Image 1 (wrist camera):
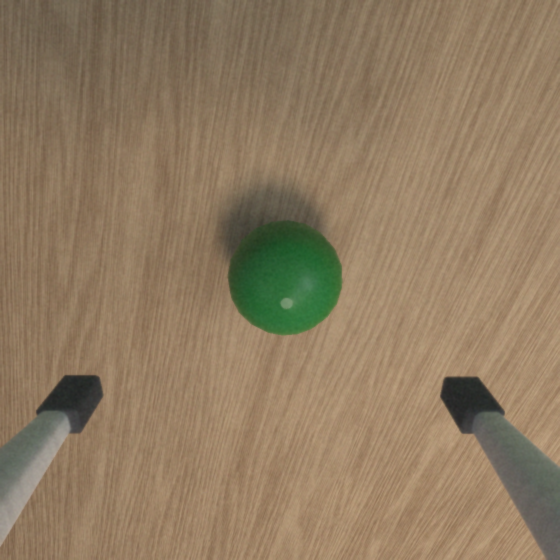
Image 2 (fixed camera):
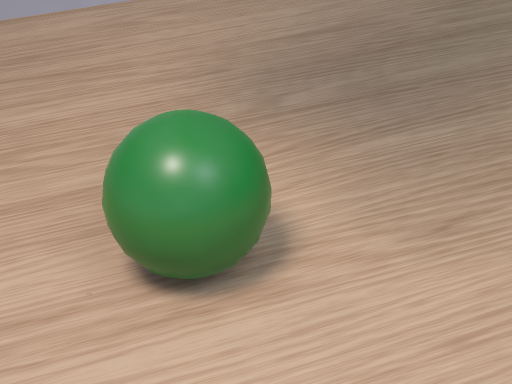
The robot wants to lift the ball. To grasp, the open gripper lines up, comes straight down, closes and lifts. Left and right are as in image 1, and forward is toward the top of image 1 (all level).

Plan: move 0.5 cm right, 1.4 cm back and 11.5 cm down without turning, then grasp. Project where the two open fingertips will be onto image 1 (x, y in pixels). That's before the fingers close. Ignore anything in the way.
[197, 276] and [367, 278]

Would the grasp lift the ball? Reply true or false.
true

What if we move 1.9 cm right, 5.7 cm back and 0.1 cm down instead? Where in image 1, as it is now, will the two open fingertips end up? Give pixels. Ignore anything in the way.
[187, 516] and [466, 516]

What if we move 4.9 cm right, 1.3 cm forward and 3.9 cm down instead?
[275, 288] and [538, 290]

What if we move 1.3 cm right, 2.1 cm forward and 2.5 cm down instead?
[162, 281] and [460, 283]

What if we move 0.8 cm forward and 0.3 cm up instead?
[92, 370] and [450, 371]
